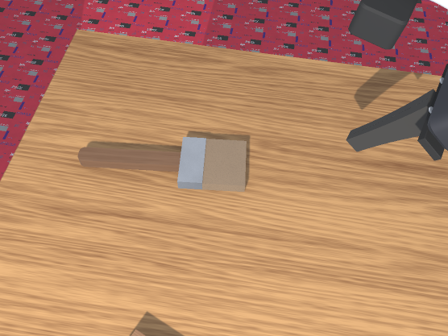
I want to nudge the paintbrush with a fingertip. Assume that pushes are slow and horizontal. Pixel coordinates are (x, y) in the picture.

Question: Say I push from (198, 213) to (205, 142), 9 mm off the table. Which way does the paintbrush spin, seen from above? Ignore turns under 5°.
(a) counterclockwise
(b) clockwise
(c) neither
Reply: a

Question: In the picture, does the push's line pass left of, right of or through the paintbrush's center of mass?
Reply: Right of it

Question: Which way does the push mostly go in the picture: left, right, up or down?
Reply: up
